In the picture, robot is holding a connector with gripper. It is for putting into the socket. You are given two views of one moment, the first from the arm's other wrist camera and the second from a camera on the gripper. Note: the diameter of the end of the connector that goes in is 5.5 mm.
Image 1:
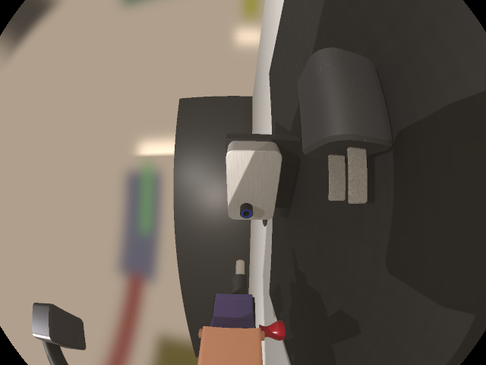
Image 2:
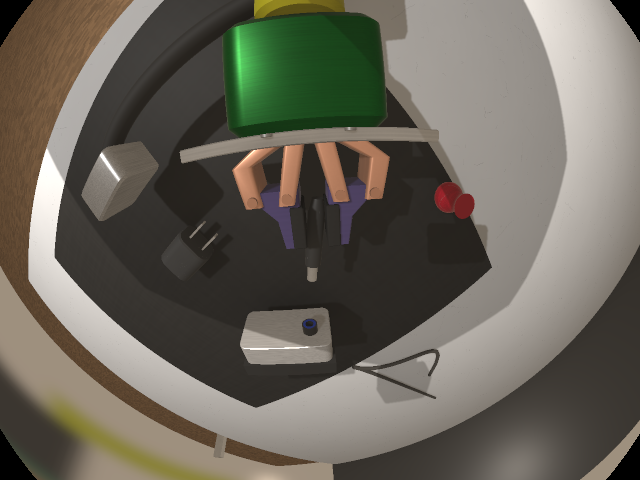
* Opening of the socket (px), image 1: (246, 213)
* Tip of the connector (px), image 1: (240, 260)
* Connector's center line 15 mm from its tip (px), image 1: (239, 282)
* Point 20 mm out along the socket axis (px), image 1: (246, 232)
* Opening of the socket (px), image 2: (309, 323)
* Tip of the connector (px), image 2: (311, 280)
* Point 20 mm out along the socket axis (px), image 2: (306, 302)
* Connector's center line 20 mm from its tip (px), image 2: (313, 249)
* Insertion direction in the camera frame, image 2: [0.07, 0.90, 0.43]
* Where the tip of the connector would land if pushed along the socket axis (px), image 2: (317, 327)
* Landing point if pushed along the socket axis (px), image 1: (241, 218)
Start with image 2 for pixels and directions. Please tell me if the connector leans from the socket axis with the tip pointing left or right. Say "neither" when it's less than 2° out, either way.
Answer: Left
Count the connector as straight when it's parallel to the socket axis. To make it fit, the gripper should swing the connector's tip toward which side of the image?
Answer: Right
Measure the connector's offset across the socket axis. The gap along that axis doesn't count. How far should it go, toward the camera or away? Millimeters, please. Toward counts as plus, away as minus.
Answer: -5 mm
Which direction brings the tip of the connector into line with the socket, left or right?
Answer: Left
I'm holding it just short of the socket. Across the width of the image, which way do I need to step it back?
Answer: To the left.
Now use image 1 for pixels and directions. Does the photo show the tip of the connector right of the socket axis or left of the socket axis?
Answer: Left
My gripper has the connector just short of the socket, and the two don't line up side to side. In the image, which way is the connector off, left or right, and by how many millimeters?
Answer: Left, 4 mm
